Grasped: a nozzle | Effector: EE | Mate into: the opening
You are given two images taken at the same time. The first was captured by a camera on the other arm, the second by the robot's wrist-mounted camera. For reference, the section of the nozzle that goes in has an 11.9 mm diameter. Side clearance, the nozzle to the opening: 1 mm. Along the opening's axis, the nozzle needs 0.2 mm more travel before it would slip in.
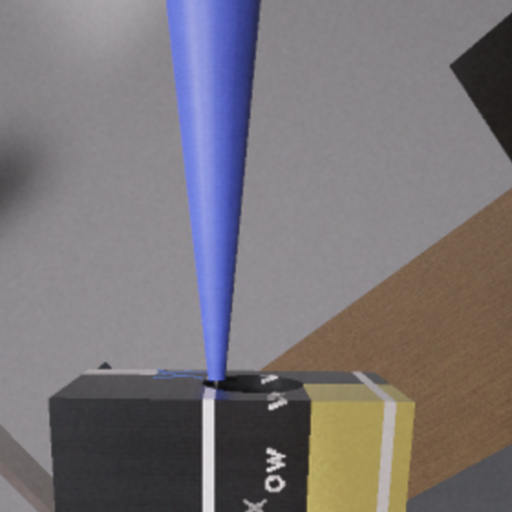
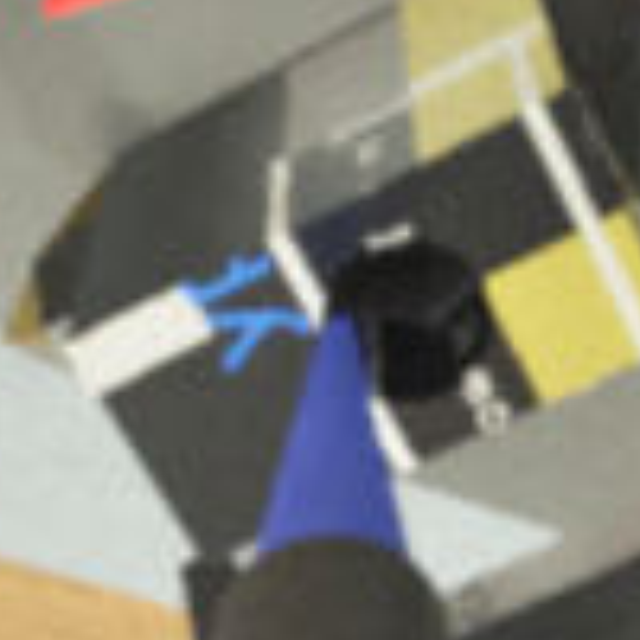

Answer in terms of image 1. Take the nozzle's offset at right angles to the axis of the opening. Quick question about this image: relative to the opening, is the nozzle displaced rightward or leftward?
It's displaced leftward.
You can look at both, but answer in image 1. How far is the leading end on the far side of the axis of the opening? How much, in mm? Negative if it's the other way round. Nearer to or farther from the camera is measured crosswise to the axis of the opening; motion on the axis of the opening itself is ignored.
2
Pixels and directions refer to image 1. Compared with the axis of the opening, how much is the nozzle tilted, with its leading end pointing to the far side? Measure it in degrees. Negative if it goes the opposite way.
0
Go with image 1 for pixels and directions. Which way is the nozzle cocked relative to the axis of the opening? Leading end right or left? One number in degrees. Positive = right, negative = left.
1
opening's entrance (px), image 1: (252, 383)
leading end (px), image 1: (217, 379)
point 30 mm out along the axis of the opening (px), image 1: (257, 148)
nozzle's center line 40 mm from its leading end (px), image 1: (214, 63)
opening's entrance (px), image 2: (406, 323)
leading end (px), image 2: (338, 329)
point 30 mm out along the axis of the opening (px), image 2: (420, 488)
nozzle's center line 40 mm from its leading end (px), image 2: (333, 567)
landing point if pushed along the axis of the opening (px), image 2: (338, 328)
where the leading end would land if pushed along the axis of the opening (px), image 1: (217, 380)
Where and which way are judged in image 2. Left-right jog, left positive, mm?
-5 mm
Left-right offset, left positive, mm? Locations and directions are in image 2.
5 mm
